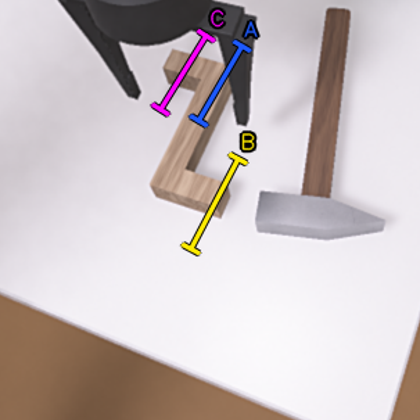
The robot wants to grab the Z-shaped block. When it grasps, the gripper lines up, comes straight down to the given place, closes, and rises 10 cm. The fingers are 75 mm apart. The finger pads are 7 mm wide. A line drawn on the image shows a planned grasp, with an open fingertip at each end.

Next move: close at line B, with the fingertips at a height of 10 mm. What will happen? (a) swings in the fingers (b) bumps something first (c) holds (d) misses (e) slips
c
